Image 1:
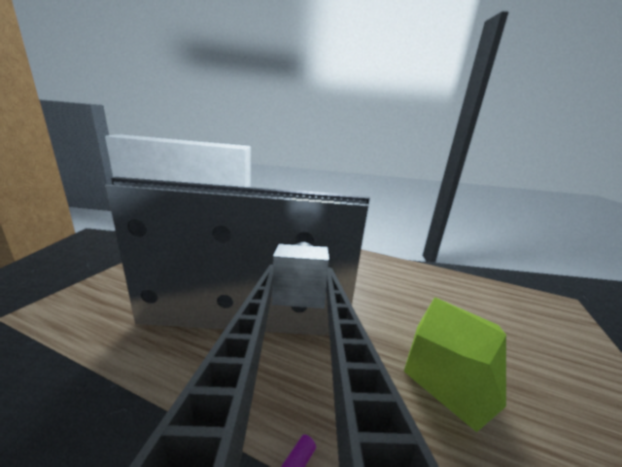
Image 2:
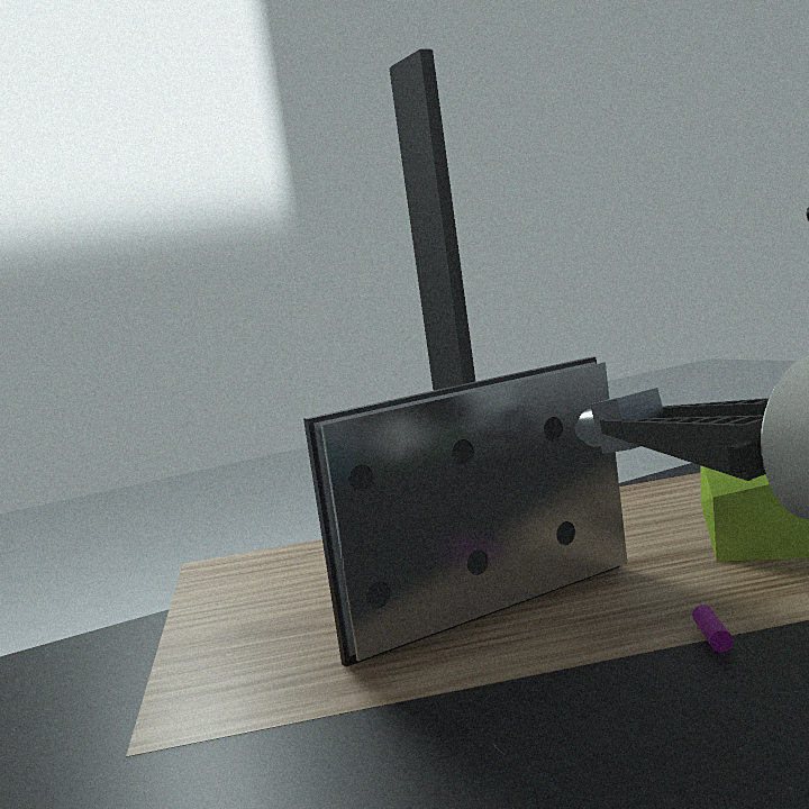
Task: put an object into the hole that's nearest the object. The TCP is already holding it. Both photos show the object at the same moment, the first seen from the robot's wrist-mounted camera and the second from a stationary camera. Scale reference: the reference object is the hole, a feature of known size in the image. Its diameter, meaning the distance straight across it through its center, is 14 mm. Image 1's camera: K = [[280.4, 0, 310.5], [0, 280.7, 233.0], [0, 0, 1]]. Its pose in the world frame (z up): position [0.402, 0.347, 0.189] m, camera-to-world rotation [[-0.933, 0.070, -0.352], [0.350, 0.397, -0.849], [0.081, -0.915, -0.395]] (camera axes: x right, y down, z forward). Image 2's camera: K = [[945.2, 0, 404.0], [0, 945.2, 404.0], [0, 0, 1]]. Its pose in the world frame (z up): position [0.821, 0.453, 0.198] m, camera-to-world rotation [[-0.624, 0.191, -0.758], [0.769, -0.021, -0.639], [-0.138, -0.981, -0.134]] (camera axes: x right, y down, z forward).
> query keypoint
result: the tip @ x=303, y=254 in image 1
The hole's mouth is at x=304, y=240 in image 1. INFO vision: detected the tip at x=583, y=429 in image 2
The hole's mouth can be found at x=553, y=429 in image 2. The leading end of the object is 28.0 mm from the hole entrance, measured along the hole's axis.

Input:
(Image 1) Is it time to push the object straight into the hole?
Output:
Not yet. Swing the object's tail end 11° to the far side, pivoting on its tip. Move the object 1.7 mm to the far side. Then push it straight in.

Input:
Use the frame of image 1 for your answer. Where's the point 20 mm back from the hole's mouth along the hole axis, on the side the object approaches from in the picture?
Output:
x=304, y=251

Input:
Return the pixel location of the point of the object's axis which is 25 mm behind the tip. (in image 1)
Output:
x=302, y=265

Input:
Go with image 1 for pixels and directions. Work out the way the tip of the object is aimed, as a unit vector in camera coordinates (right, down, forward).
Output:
[0.02, -0.21, 0.98]

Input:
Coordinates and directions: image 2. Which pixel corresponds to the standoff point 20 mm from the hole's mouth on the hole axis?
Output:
x=574, y=431

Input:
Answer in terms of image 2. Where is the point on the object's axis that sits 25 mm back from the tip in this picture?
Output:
x=609, y=424

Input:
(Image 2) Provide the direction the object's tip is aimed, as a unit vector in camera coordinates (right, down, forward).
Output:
[-0.44, 0.14, 0.89]

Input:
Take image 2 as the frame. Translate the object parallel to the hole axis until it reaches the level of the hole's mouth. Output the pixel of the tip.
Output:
x=552, y=426

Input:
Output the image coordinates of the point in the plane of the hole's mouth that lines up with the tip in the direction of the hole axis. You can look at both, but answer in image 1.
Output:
x=304, y=238

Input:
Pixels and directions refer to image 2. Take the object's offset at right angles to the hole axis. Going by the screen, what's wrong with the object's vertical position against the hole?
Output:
It's high

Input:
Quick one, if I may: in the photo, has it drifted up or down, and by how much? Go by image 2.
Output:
Up, 1.6 mm
